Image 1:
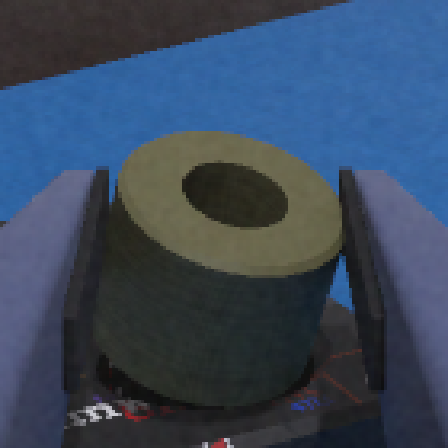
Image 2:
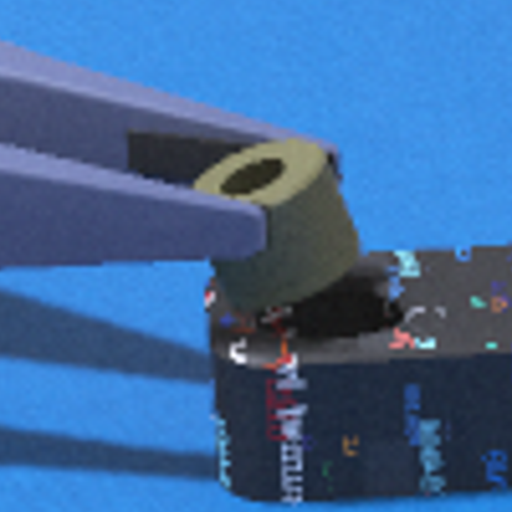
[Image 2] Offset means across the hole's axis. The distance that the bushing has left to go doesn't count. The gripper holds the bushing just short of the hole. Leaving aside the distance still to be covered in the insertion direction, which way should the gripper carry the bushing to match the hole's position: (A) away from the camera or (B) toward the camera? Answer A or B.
B
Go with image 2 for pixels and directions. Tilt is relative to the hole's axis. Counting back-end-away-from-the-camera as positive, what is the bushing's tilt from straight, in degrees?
-6 degrees
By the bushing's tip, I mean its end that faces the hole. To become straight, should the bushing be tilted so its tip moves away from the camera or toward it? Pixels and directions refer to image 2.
It should be tilted so its tip moves toward the camera.
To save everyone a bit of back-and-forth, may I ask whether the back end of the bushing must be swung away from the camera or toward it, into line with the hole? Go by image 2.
Away
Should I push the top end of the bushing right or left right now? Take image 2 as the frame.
Right
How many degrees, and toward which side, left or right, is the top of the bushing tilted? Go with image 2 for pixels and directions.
19 degrees, left
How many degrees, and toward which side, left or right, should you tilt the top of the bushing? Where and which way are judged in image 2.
19 degrees, right
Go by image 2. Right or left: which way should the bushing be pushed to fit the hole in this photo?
It should be pushed to the right.
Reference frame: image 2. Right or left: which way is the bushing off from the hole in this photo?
It's off to the left.
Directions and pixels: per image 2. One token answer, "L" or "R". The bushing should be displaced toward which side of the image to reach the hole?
R
